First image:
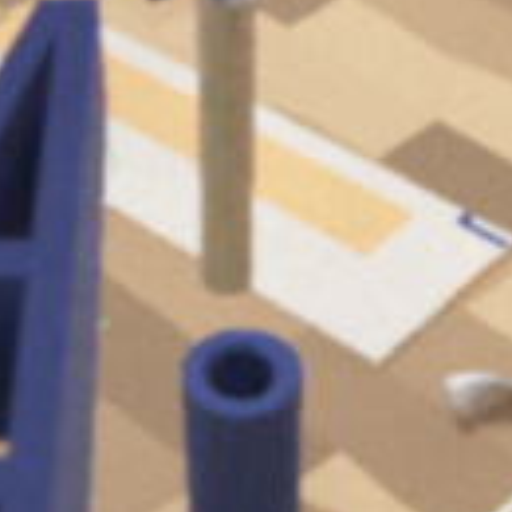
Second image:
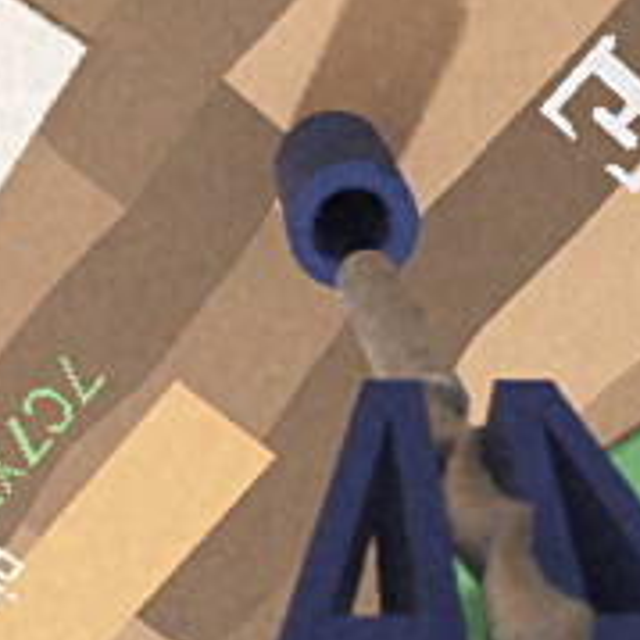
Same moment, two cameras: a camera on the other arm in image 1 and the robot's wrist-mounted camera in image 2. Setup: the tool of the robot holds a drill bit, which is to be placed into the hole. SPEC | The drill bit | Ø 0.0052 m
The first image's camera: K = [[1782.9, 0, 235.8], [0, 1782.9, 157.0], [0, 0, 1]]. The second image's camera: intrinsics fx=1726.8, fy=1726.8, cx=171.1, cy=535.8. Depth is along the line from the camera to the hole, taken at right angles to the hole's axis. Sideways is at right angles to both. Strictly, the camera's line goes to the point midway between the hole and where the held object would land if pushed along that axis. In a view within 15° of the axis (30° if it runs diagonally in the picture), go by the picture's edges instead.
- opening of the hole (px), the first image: x=241, y=370
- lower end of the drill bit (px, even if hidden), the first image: x=226, y=280
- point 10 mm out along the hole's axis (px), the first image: x=240, y=296
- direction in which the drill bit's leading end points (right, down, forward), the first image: [0.00, 0.76, 0.65]
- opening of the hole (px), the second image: x=353, y=226
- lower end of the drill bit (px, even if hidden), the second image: x=365, y=277
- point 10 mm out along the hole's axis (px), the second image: x=364, y=256
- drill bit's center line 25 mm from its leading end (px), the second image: x=412, y=369
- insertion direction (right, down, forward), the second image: [0.00, -0.42, 0.91]
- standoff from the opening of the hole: 12 mm
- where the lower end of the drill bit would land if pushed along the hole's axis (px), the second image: x=352, y=240
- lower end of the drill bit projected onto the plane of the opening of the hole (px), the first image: x=228, y=369

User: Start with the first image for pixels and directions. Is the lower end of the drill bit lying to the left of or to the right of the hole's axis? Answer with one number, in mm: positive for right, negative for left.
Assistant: -1

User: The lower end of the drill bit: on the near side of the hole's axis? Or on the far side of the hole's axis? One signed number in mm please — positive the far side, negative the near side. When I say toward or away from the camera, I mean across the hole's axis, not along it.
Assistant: 0

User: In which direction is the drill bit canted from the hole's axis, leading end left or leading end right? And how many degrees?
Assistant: 0.9 deg left

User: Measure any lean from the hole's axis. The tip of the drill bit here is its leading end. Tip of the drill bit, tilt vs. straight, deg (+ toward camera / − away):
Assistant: -1.9°
